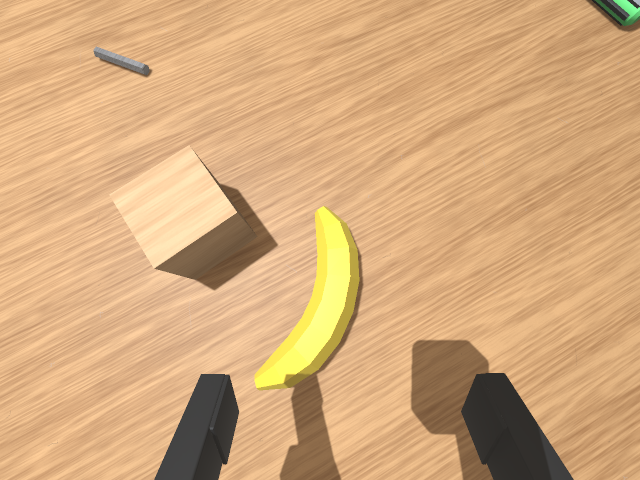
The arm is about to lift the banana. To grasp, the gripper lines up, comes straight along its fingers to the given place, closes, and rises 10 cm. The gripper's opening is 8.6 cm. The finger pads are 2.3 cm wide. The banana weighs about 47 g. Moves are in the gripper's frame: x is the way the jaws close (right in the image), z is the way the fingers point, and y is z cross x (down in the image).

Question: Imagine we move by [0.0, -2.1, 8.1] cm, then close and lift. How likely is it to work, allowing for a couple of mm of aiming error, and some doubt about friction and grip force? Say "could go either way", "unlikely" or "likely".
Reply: unlikely
